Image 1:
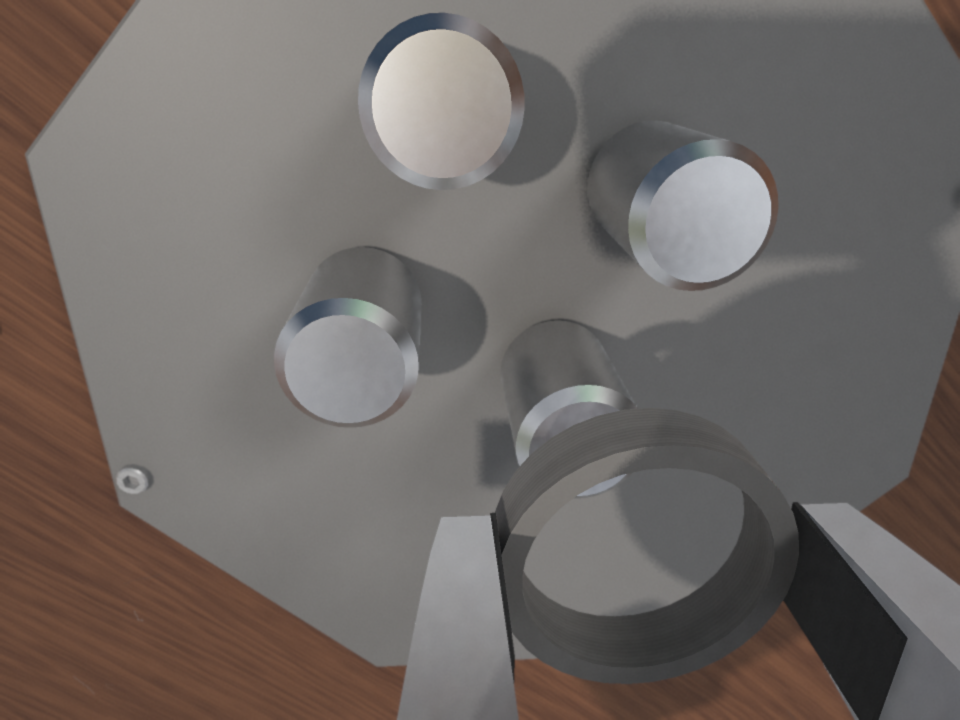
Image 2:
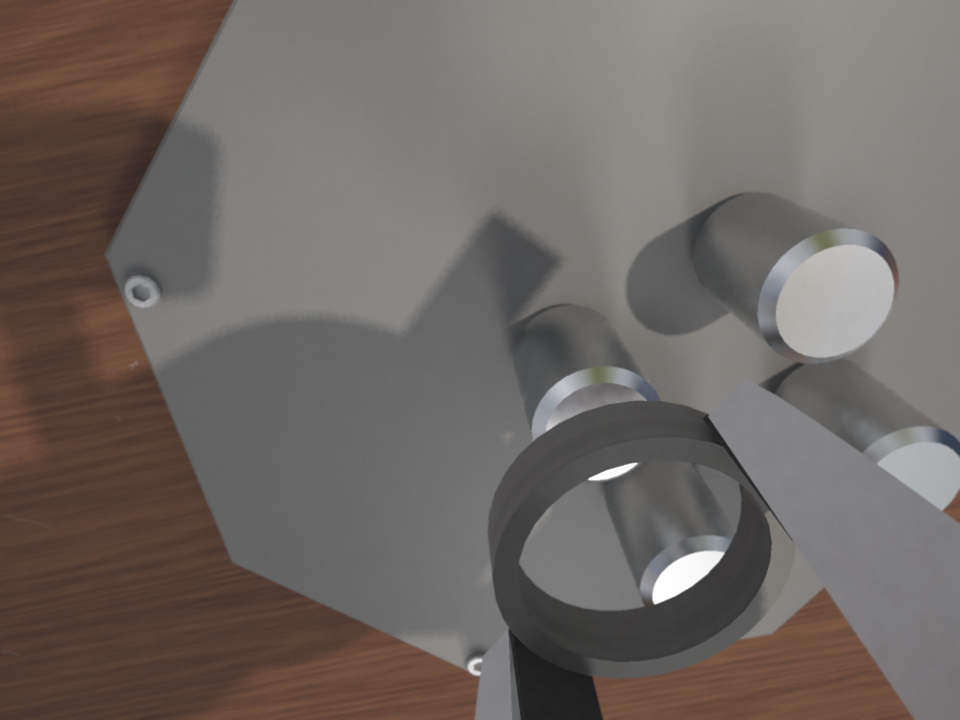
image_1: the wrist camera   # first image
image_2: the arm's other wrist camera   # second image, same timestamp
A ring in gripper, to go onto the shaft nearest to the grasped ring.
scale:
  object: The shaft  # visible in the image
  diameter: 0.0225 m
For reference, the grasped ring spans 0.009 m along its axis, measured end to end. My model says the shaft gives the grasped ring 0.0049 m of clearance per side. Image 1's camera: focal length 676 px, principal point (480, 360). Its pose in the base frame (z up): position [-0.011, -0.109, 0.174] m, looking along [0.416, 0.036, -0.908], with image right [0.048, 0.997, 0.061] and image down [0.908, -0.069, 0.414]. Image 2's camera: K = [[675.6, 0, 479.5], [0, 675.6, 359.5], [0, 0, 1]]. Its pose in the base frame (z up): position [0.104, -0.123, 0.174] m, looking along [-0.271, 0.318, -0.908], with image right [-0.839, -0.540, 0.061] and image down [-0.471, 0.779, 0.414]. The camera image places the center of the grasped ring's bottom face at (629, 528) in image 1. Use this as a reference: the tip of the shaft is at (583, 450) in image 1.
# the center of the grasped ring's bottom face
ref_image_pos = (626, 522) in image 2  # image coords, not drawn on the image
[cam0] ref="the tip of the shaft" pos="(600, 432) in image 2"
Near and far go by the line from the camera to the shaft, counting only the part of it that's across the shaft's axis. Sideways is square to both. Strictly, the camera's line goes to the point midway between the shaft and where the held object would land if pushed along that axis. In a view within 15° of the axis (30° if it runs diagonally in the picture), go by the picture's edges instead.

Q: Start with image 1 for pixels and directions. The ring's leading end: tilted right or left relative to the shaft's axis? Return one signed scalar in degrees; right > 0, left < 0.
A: 0
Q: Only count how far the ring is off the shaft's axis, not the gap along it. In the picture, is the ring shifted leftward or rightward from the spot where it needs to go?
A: It's shifted rightward.
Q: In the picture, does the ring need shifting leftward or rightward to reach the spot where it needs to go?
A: It needs shifting leftward.
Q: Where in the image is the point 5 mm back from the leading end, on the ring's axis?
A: (639, 552)
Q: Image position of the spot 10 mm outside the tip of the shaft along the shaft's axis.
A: (596, 485)
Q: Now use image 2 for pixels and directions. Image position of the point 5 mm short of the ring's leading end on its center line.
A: (635, 546)
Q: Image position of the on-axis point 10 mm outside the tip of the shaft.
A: (615, 466)
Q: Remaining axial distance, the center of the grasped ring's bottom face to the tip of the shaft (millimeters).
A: 21.0 mm
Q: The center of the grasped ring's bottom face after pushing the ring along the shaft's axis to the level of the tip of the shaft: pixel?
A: (593, 443)
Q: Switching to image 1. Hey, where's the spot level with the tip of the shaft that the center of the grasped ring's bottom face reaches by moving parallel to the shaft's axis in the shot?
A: (596, 448)
